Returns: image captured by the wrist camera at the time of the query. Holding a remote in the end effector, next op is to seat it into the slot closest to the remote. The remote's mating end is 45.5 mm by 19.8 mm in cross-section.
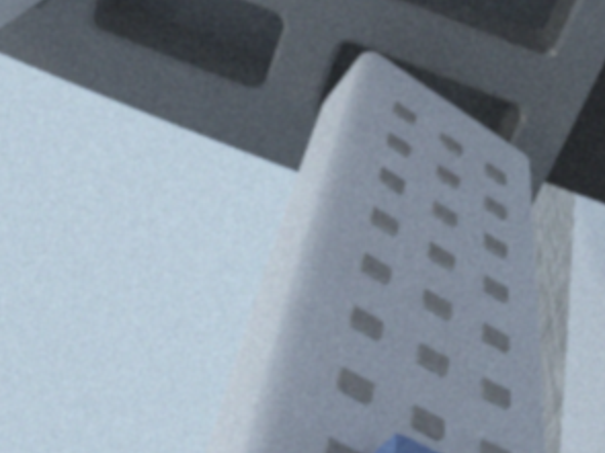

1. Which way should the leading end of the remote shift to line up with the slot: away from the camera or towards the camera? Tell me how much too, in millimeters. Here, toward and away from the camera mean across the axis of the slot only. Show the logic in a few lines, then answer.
Tip at (426, 135), slot at (418, 112)
Gap along the axis ≈ 13.7 mm
Pushed straight in, it lands at (430, 111)
Its miss has a component of 2.9 px towards the camera
Scale that way ≈ 3.87 px/mm
Offset = 2.9 / 3.87 = 0.7 mm
=> Away, 0.7 mm

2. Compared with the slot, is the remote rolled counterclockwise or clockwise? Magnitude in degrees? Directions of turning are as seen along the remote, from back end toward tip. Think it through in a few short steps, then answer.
Across its tip, its midline runs from (342, 79) to (506, 188)
Matched to the slot, that would run from (330, 100) to (520, 169)
So it's rolled about 15° clockwise
=> Clockwise, 15 deg

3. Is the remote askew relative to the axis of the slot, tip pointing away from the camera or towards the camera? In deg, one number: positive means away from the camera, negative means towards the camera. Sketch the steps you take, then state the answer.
Tip at (426, 135)
50 mm back along its center line: (407, 281)
If it were straight, that would be at (411, 260)
The difference has a component of 22.3 px away from the camera
At about 4.77 px/mm, that's 22.3 / 4.77 = 4.7 mm
Its back end leans asin(4.7 / 50) = 5° that way, so its tip points towards the camera
=> -5
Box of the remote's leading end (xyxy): [317, 46, 534, 216]
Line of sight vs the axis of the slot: 24 deg
